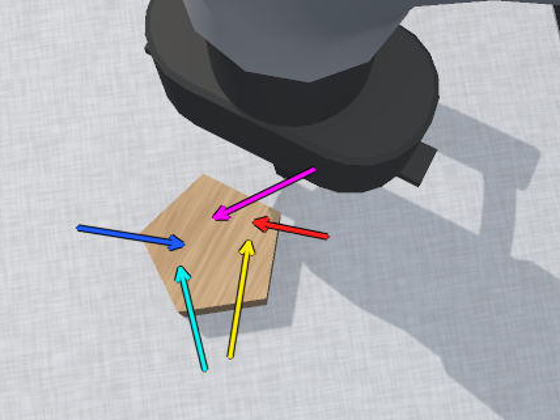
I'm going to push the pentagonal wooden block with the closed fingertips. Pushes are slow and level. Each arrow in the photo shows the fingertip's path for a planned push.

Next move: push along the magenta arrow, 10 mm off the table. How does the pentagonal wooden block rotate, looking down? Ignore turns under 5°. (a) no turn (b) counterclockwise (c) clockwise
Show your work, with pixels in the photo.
The push goes from (313, 169) to (215, 217).
In the photo, it goes mostly left.
The center of mass is at (215, 250).
The push's line passes above the center of mass.
Pushing left, above the center of mass, turns it counterclockwise.
Answer: b
